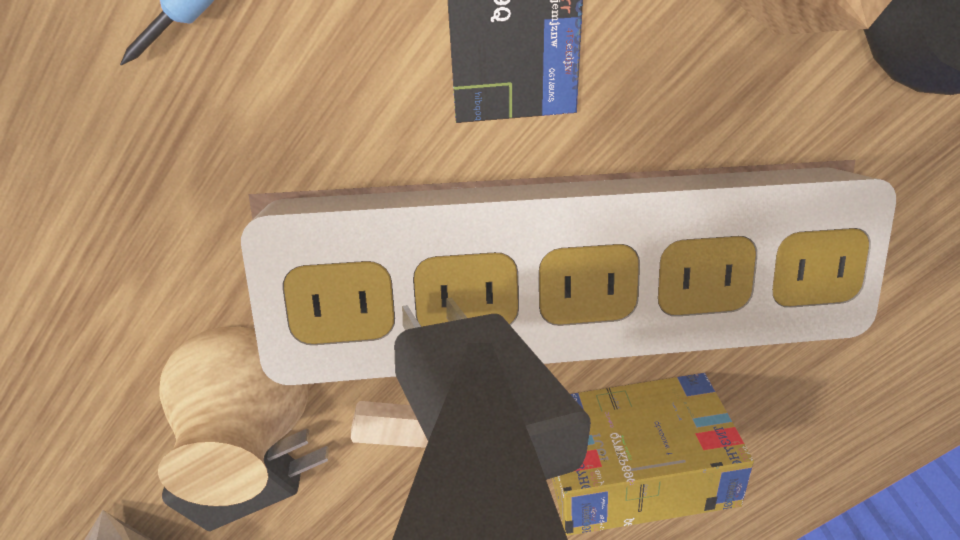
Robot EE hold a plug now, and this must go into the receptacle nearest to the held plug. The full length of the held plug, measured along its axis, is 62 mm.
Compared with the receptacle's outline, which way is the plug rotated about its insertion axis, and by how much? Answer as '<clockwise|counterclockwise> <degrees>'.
clockwise 2
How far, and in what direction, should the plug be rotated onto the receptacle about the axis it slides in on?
2 degrees counterclockwise
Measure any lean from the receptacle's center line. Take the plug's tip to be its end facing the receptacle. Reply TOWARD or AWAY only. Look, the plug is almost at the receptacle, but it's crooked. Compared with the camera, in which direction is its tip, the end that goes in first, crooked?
TOWARD
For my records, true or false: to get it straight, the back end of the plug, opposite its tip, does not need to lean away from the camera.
True
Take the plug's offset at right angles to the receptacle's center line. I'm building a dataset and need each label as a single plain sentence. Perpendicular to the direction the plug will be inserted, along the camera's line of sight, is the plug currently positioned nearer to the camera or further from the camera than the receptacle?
It is positioned further from the camera.
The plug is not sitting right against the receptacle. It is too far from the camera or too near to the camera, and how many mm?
Too far from the camera, by 1.3 mm.
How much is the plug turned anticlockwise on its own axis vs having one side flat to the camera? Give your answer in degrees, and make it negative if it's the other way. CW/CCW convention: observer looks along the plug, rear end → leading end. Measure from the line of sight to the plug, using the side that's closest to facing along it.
-28
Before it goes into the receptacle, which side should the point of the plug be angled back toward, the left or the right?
It should be angled back toward the right.
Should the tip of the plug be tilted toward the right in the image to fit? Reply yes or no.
yes
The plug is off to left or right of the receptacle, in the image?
Left
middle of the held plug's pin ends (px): [426, 311]
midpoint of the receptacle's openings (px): [467, 294]
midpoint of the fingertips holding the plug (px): [480, 398]
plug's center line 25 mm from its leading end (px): [459, 359]
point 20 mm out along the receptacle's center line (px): [474, 322]
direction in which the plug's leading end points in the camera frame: [-0.38, -0.42, 0.82]
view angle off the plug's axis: 34°
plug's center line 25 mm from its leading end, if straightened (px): [429, 350]
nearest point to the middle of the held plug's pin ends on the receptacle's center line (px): [468, 299]
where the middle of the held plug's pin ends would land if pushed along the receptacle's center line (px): [426, 305]
